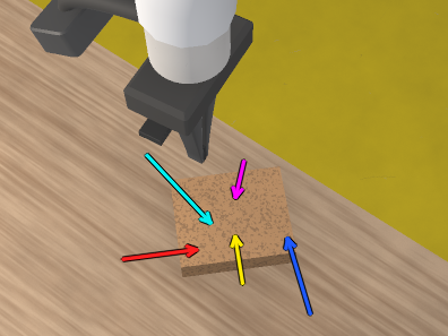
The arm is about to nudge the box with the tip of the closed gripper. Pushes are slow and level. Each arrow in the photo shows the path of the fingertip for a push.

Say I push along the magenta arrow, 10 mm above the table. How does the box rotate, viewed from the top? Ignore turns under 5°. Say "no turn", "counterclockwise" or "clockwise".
no turn
